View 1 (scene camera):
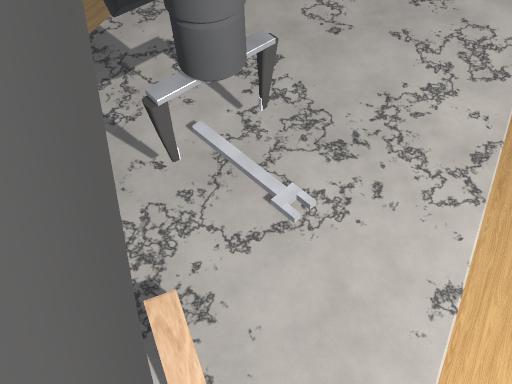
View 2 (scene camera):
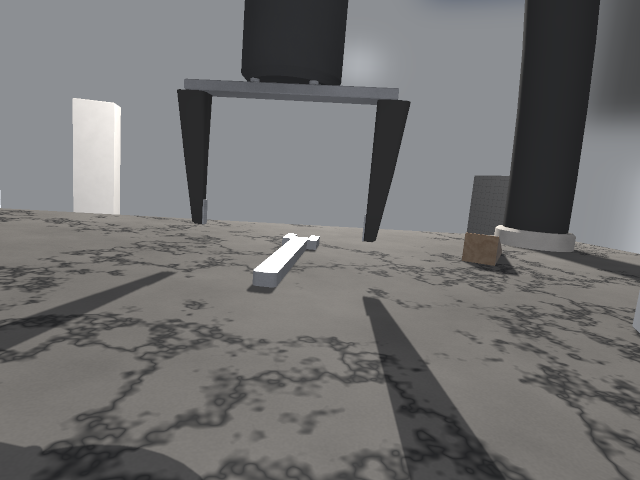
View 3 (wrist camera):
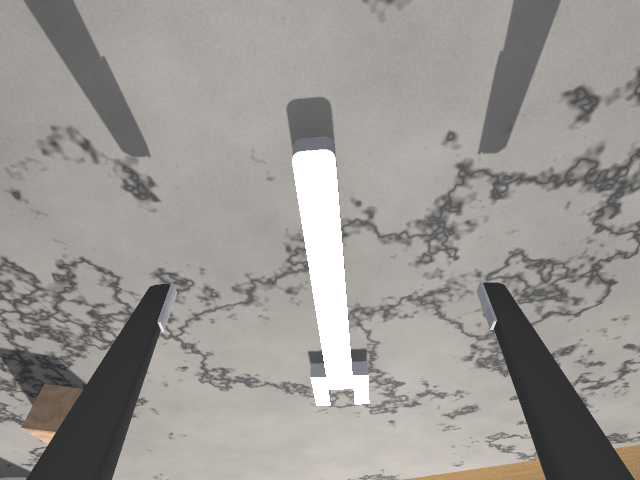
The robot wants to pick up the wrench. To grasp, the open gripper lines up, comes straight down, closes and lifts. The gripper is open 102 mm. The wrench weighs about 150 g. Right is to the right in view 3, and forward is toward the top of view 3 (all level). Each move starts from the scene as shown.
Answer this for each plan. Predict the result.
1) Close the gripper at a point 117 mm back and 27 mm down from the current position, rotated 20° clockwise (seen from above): A finger hits the table on the way in.
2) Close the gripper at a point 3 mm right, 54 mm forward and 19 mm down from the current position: The fingers miss it, and close on air.
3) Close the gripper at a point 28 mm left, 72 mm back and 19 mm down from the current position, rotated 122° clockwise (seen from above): A finger hits the wrench on the way in.
